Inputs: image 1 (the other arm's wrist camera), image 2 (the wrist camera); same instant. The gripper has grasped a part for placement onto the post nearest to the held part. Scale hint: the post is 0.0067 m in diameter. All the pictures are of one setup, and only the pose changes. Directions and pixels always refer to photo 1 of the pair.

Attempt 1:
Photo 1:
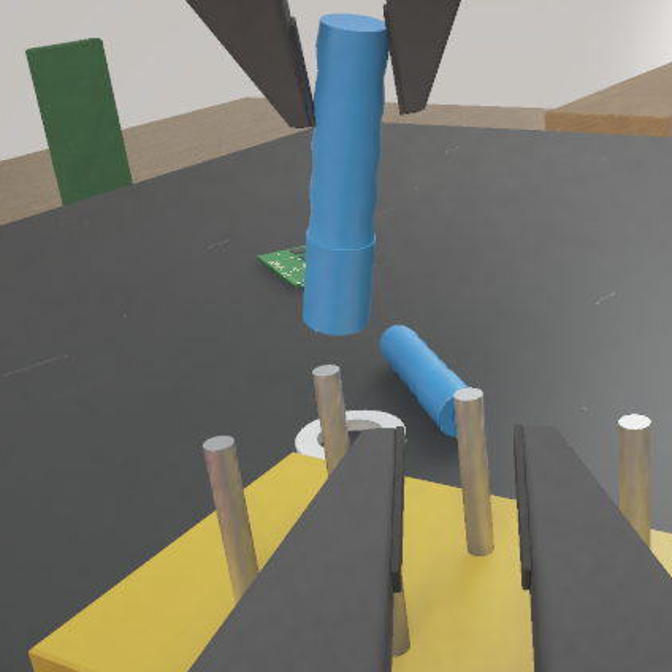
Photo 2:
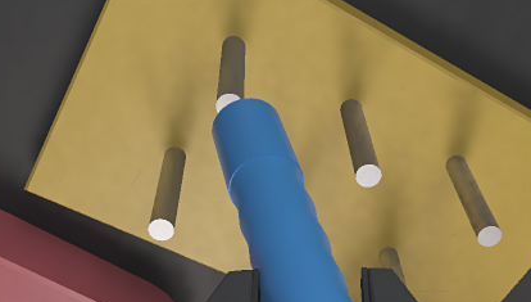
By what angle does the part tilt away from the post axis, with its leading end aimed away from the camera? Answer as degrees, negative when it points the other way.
+9

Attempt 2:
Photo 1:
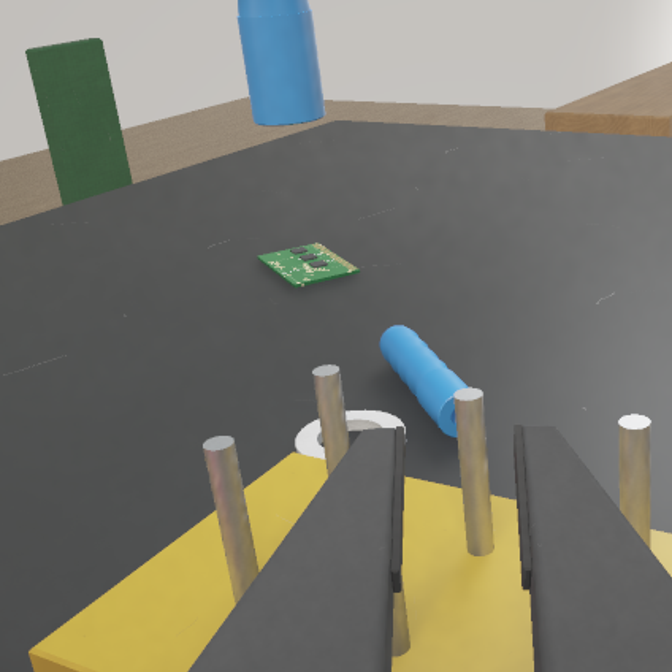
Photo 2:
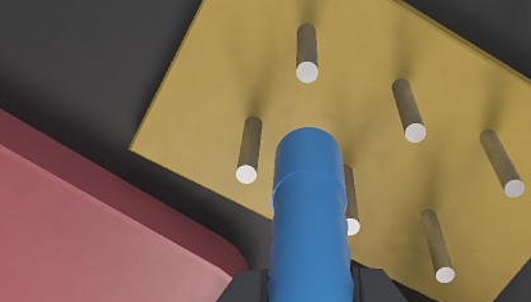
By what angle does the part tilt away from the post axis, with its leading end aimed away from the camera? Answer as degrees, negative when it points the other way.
0
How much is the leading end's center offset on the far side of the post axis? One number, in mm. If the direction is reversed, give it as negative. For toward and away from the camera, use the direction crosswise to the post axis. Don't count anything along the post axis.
0

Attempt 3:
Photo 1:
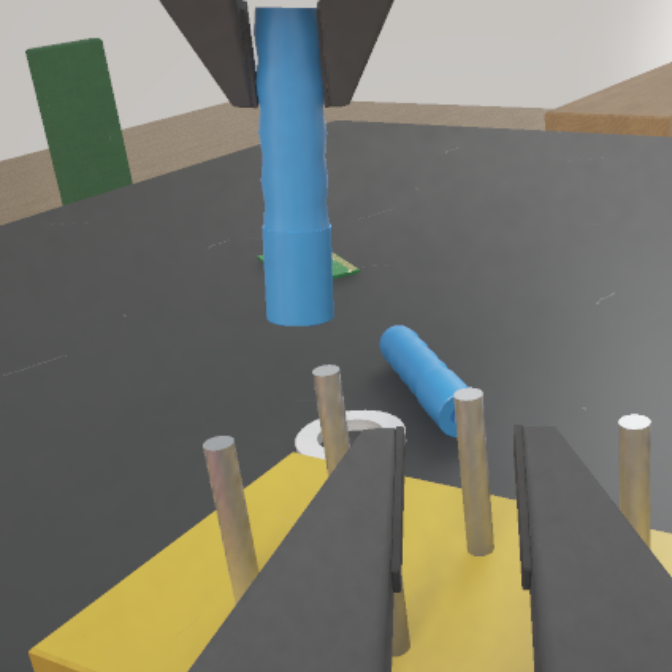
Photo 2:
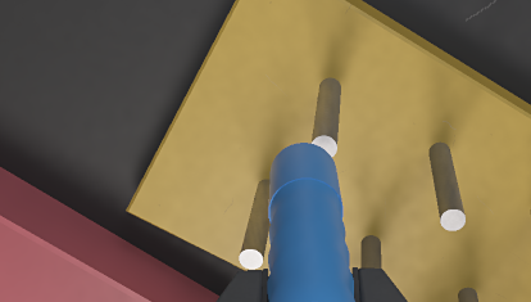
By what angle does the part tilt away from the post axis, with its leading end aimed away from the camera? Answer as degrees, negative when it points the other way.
-4
